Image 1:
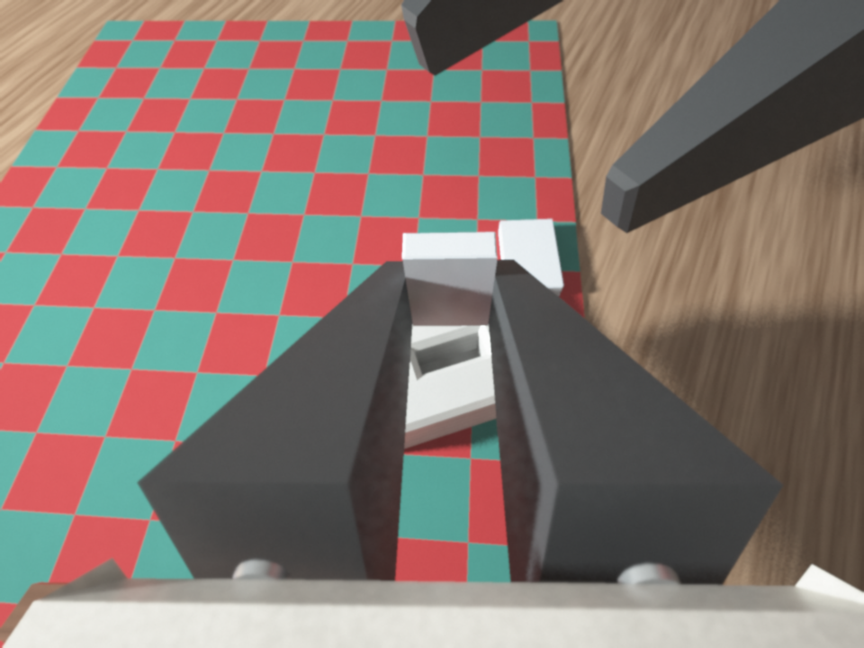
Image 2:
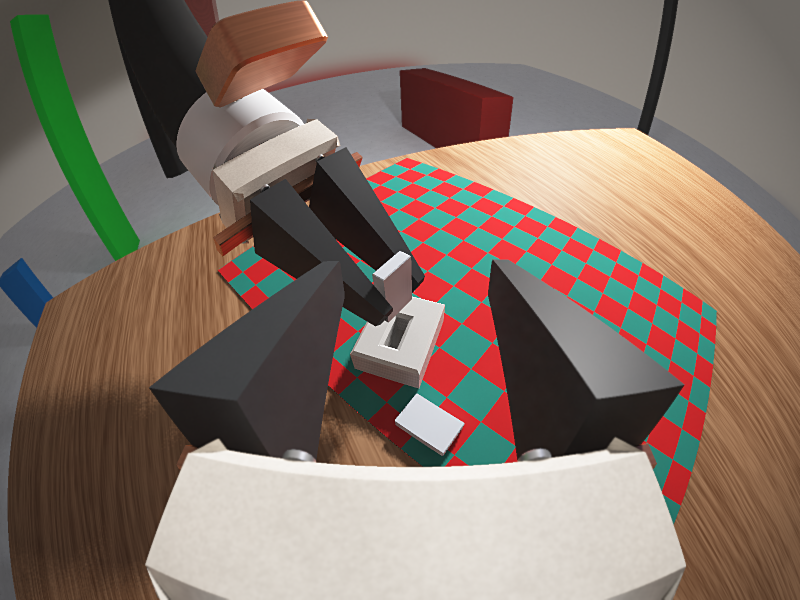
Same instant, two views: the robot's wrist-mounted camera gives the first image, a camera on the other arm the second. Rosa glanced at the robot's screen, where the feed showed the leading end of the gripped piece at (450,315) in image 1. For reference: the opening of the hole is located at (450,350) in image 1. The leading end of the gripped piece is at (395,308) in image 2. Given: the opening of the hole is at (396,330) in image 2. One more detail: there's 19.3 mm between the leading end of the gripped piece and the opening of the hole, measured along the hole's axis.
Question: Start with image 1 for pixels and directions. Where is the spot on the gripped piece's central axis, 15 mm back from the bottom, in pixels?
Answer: (450,283)
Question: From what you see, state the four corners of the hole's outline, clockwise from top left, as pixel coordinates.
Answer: (413,348), (478,328), (488,351), (421,372)
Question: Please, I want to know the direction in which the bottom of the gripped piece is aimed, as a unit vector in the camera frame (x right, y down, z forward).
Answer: [0.04, 0.47, 0.88]
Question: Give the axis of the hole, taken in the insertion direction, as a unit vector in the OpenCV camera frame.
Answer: [0.04, 0.47, 0.88]
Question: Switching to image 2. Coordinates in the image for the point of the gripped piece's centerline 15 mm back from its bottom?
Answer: (393,287)
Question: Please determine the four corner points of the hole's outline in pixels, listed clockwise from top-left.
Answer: (396,314), (409,318), (396,347), (382,343)
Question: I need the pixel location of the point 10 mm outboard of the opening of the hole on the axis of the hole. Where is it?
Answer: (395,319)
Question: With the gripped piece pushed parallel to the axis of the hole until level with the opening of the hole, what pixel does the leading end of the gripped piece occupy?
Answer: (397,330)
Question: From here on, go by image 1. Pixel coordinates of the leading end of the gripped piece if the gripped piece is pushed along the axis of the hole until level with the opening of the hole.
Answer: (450,348)
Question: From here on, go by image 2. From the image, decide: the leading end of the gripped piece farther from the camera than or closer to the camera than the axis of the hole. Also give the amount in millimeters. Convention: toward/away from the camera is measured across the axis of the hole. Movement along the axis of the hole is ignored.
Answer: 0.4 mm closer
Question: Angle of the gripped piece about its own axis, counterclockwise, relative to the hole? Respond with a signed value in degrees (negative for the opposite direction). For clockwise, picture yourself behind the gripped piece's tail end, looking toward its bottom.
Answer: -18
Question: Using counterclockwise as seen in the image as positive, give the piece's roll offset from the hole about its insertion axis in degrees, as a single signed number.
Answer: -18
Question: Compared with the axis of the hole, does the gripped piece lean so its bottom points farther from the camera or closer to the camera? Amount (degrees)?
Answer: 0°
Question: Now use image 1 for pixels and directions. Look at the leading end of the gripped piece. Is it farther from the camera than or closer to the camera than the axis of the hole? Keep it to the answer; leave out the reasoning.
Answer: Farther
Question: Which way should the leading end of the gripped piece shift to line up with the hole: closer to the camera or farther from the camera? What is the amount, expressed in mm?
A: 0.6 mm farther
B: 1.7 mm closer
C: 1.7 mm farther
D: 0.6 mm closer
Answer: D
